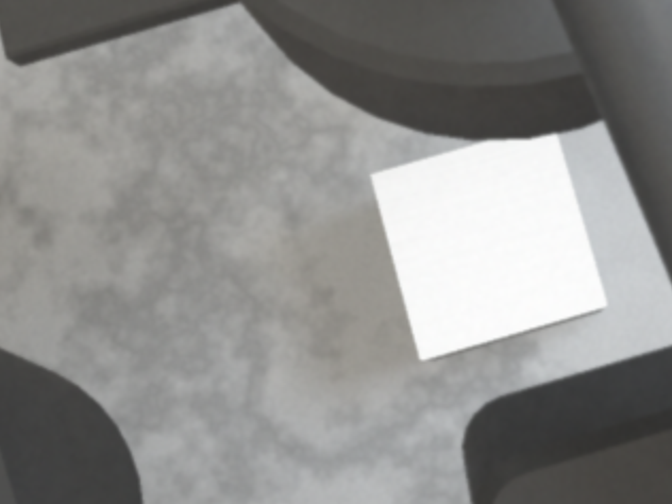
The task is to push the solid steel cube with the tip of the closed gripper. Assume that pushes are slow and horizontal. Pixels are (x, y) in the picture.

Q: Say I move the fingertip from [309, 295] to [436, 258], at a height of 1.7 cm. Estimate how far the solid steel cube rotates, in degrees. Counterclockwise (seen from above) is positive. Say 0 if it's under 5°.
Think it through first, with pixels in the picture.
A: In the picture, it goes mostly right.
The center of mass is at [491, 247].
The push's line passes through the center of mass.
Pushing right, through the center of mass, slides it with almost no turn.
Answer: 0
